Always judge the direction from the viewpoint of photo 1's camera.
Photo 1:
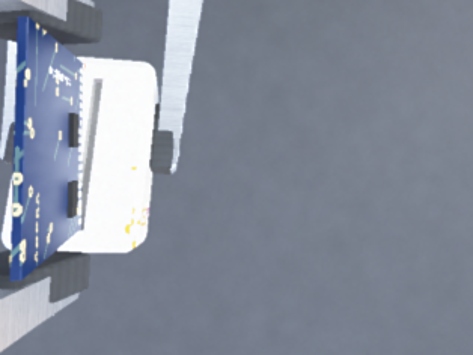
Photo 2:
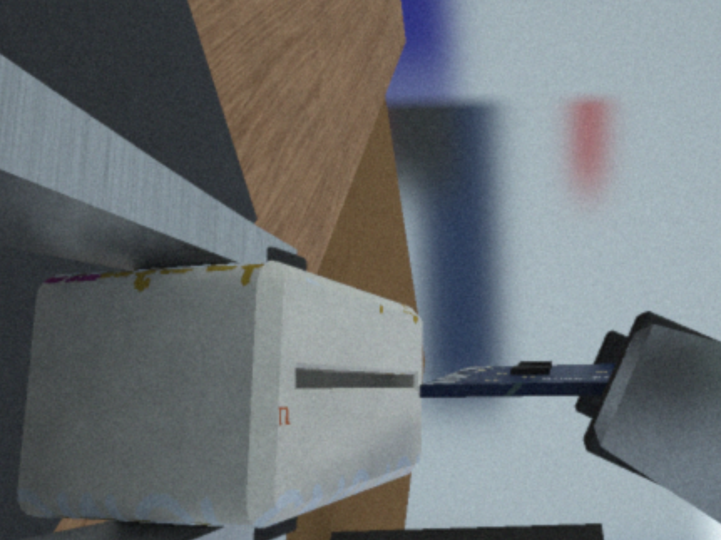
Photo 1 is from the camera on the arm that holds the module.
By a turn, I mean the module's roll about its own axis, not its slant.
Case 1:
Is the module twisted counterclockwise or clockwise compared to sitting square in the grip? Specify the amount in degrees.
2° counterclockwise
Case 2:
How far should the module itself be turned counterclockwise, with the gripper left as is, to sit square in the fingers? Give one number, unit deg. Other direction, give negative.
-2
